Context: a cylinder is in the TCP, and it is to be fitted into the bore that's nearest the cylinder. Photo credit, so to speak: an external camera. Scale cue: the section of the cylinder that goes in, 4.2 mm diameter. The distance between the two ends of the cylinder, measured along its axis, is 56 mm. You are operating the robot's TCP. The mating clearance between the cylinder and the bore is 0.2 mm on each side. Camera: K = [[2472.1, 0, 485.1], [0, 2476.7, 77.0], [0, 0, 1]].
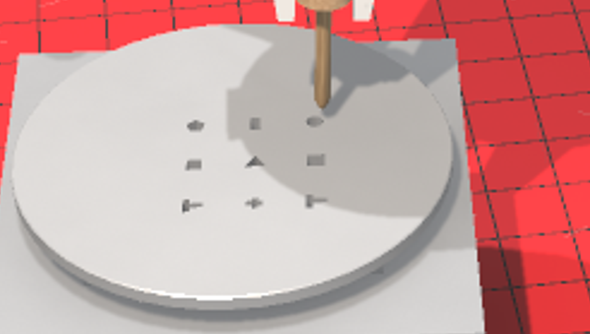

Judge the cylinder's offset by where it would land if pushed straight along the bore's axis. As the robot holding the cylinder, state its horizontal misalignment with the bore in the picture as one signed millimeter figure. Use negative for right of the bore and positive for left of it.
-2.1 mm
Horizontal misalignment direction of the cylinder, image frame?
right
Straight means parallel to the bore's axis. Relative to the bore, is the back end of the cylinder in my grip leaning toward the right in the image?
Yes
